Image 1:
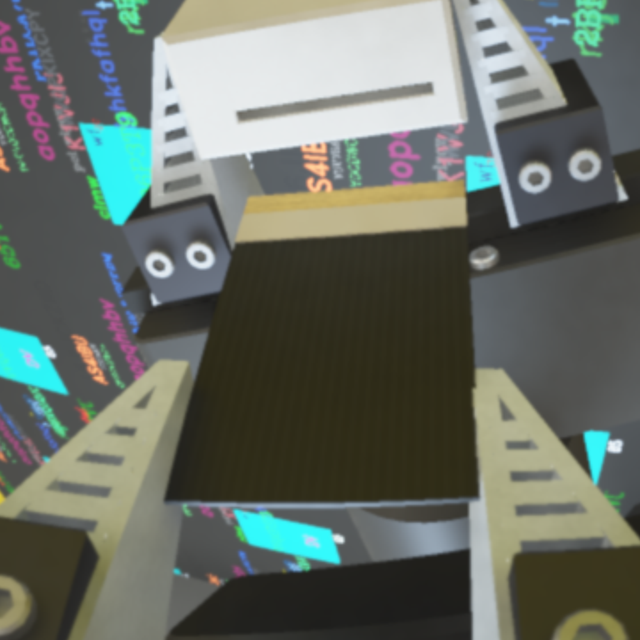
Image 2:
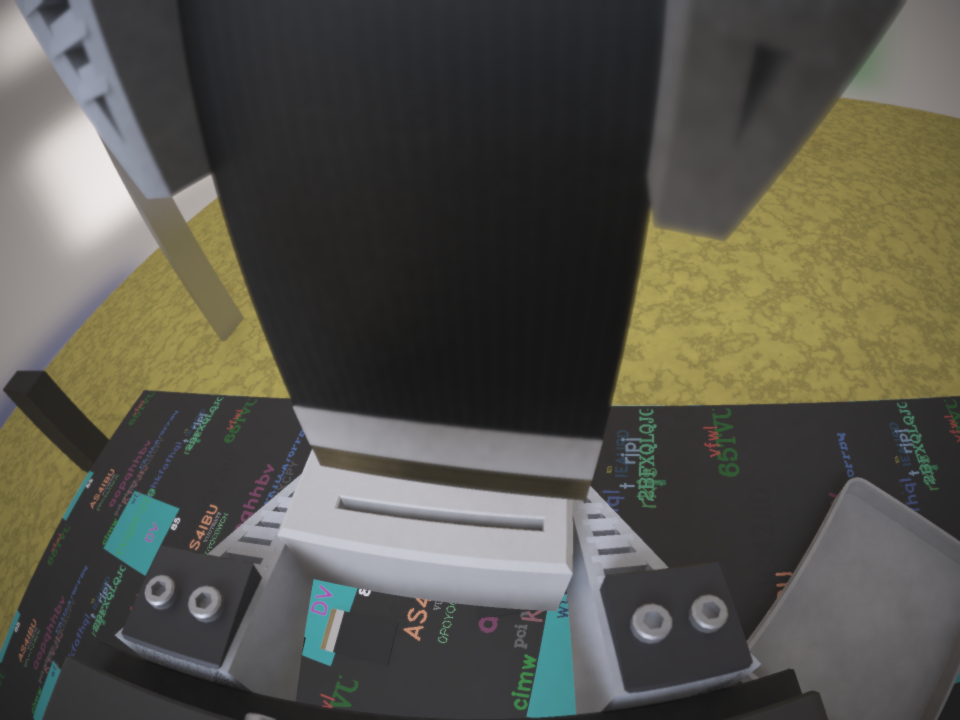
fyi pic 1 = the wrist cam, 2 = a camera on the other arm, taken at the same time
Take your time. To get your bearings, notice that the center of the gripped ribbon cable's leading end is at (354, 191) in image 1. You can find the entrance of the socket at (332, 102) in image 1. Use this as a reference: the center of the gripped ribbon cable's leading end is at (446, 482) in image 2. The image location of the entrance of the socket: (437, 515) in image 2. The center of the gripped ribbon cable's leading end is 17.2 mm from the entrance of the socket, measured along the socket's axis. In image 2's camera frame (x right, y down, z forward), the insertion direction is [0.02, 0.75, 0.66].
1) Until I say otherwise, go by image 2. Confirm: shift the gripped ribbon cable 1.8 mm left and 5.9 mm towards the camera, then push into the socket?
No. That move goes the wrong way. Twist the gripped ribbon cable 2.9 deg counterclockwise, as seen from its rear end. Shift the gripped ribbon cable 1.8 mm left and 5.9 mm away from the camera. Then push it straight in.

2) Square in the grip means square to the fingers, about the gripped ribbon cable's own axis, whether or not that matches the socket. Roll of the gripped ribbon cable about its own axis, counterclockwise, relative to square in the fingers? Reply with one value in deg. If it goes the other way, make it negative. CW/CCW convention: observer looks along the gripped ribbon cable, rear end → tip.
7.2
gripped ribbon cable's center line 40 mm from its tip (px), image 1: (325, 423)
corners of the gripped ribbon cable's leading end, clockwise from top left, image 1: (250, 196), (461, 179), (462, 185), (252, 202)
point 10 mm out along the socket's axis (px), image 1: (326, 136)
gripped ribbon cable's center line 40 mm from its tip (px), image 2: (393, 59)
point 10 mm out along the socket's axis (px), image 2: (430, 477)
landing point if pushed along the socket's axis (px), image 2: (456, 548)
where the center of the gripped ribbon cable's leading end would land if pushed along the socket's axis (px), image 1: (361, 128)
